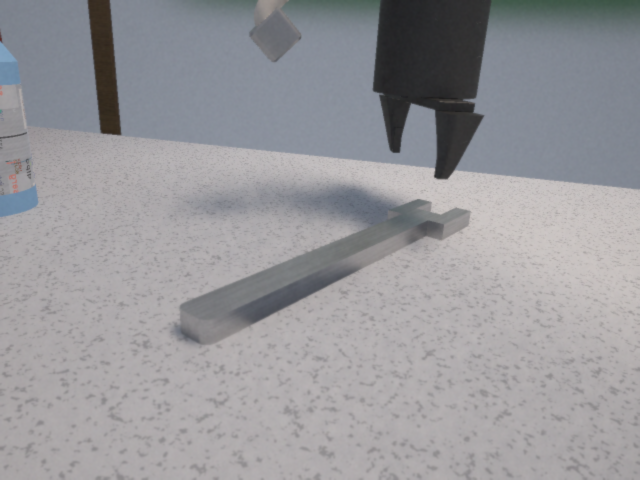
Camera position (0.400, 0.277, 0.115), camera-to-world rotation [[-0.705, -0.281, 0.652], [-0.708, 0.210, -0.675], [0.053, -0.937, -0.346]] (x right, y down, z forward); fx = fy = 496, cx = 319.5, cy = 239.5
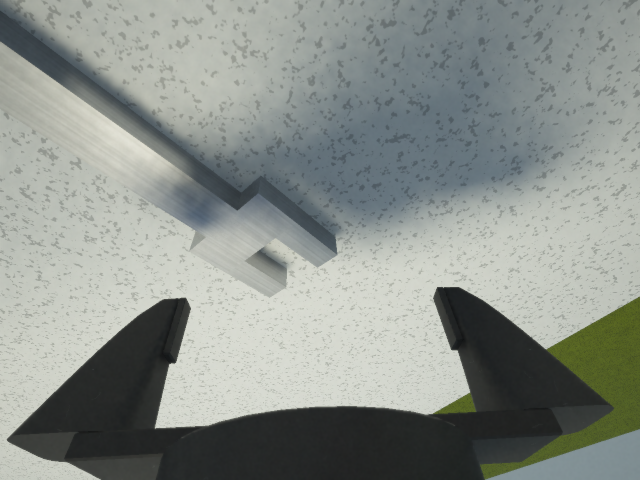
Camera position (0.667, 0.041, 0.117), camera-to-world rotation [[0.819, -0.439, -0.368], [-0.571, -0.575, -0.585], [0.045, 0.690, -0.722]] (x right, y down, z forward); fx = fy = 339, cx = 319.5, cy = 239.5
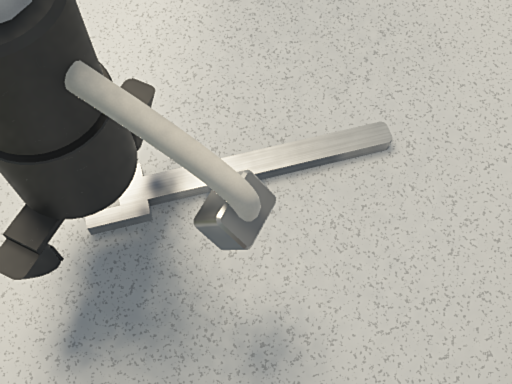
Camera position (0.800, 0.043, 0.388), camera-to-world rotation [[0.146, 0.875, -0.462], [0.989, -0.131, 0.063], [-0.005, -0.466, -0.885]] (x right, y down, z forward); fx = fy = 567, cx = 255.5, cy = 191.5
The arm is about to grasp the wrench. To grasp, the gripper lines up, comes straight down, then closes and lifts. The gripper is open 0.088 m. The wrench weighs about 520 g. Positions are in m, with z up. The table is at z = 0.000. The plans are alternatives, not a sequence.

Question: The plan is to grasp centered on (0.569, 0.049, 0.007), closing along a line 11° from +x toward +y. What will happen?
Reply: It's held firmly, and lifts cleanly.

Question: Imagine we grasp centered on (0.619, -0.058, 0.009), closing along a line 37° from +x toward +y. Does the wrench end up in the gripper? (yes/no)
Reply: no

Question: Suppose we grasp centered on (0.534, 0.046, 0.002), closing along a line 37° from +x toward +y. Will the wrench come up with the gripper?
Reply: No

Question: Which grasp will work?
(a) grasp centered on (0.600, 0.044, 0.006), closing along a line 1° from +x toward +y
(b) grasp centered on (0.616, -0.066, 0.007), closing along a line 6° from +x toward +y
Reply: (a)

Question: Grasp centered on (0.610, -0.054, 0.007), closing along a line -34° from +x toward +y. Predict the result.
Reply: A finger hits the wrench on the way in.
